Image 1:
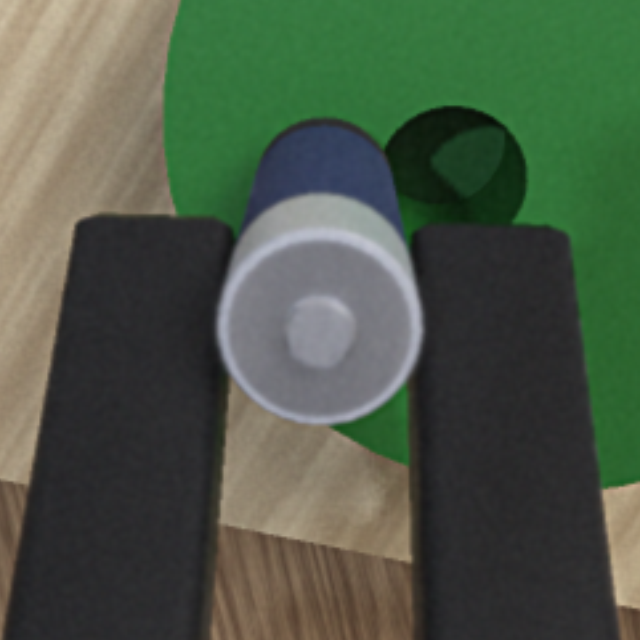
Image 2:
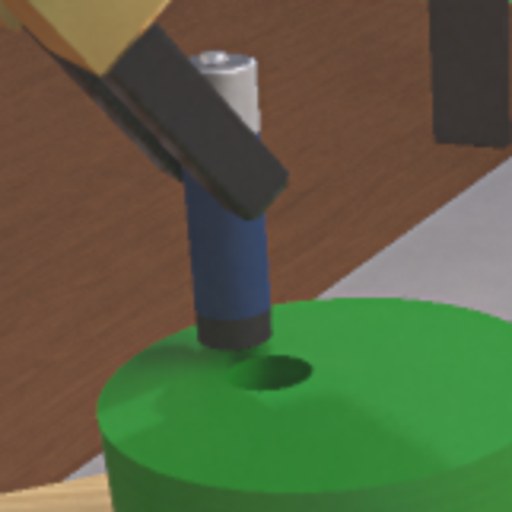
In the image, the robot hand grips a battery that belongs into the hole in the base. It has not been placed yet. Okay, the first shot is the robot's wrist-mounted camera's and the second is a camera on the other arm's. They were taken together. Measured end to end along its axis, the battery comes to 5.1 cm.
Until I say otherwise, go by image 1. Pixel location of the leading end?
(323, 183)

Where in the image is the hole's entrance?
(452, 179)

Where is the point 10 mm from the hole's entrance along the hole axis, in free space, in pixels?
(460, 203)

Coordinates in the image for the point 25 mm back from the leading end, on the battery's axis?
(322, 241)

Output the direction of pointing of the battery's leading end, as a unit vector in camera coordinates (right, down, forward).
[0.01, -0.14, 0.99]

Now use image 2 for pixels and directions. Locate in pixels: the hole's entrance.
(269, 372)

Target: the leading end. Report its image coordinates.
(235, 337)

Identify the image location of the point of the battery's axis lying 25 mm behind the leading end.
(225, 205)

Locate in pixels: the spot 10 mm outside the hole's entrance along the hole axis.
(264, 321)

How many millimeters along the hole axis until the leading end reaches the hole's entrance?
2.5 mm

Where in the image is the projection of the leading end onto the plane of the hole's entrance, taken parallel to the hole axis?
(236, 349)

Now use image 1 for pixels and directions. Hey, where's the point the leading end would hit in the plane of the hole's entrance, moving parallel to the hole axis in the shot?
(323, 178)

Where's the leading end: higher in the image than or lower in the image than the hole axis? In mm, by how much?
0.1 mm higher

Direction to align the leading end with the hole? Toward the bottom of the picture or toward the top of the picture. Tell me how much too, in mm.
0.1 mm down

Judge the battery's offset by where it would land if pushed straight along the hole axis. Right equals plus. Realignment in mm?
13.6 mm

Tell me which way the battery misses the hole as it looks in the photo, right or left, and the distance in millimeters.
Left, 13.6 millimeters

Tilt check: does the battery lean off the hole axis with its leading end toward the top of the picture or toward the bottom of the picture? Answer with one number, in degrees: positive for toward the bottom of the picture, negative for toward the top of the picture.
+2

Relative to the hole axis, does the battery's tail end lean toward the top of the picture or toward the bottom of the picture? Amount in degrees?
2 deg up

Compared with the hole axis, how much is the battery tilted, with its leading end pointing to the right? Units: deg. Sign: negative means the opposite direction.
0
